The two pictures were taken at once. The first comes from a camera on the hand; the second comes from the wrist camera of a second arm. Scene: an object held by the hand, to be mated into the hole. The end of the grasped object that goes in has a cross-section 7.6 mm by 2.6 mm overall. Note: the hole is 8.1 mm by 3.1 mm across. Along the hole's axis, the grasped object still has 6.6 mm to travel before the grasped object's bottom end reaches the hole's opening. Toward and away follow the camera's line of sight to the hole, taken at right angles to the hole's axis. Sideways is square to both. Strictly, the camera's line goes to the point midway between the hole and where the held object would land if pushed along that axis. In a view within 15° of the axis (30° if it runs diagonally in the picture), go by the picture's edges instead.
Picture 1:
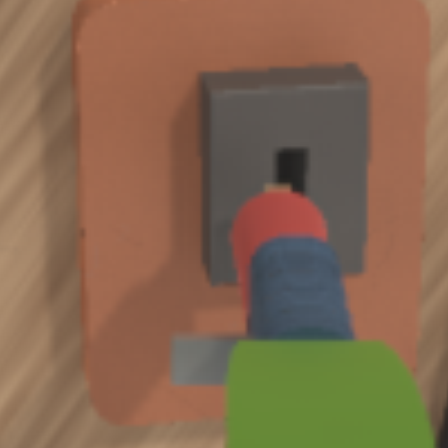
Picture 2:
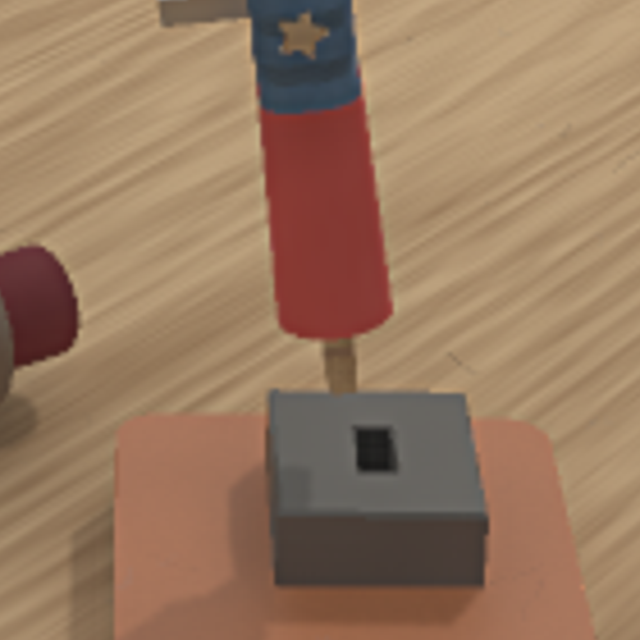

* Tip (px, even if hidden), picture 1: x=275, y=214
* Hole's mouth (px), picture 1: x=290, y=186
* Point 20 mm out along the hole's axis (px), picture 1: x=334, y=262
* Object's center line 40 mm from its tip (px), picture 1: x=303, y=391
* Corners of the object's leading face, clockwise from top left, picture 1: x=266, y=188, x=285, y=188, x=284, y=239, x=265, y=239
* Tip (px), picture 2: x=342, y=379
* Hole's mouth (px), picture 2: x=375, y=449
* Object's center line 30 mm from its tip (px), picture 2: x=303, y=33
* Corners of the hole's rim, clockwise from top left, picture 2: x=353, y=426, x=390, y=426, x=397, y=472, x=359, y=472
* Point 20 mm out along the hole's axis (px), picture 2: x=387, y=228
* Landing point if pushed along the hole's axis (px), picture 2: x=339, y=449
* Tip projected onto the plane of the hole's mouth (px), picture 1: x=262, y=190

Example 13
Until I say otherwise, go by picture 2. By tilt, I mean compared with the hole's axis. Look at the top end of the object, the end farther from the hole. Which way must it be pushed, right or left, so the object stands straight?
Right

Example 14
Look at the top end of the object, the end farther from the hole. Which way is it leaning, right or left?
Left

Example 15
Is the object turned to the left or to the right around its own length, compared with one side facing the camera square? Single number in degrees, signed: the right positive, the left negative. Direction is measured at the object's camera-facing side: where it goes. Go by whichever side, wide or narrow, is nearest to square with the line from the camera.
-0.9
